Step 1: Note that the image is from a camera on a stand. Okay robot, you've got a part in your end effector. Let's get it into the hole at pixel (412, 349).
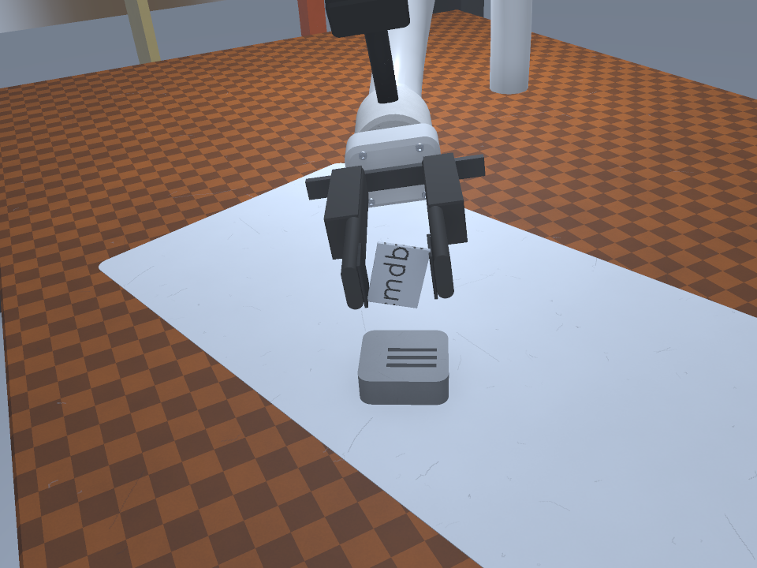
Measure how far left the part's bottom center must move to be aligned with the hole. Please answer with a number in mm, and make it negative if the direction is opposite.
-8.9
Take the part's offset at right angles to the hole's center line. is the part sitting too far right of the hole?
no
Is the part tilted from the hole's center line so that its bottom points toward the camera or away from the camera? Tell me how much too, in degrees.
0°
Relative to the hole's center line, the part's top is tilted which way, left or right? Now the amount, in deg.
right, 12°
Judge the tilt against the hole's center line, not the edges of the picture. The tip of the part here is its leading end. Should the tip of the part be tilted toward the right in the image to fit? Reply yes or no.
yes
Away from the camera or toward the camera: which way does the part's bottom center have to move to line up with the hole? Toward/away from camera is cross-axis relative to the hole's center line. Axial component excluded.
away
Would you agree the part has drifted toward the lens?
Yes
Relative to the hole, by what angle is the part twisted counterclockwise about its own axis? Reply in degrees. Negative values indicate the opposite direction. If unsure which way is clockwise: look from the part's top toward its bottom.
4
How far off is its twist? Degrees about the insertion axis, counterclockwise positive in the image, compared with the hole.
+4
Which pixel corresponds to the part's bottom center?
[392, 303]
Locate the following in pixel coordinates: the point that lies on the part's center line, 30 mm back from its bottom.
[403, 249]
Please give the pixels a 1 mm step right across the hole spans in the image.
2.0
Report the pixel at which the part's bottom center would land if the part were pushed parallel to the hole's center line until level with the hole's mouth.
[394, 358]
